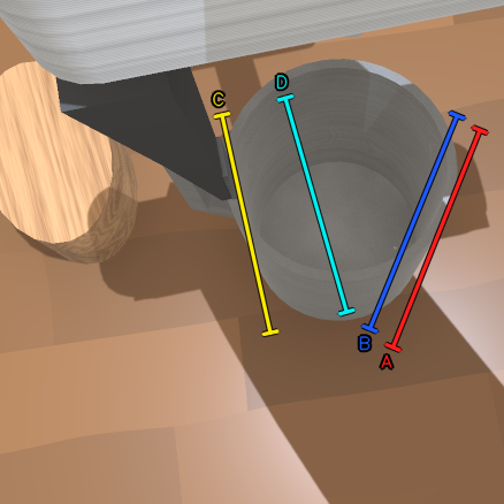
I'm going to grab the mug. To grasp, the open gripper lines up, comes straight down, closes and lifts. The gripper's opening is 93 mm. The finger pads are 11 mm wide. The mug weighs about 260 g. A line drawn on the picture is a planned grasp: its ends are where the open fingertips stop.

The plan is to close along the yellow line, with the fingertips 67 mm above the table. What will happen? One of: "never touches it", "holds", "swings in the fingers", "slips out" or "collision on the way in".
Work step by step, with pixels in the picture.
Open fingertips: (221, 115) and (270, 332)
Way in: clear.
The fingers overlap it by 37 mm from their tips.
Width at the pads: 53 mm
Once gripped, the pads press on it head-on.
Weight: about 260 g
Center of mass: (324, 209), 32 mm horizontally from the middle of where it's gripped
The pads can hold that.
Answer: holds
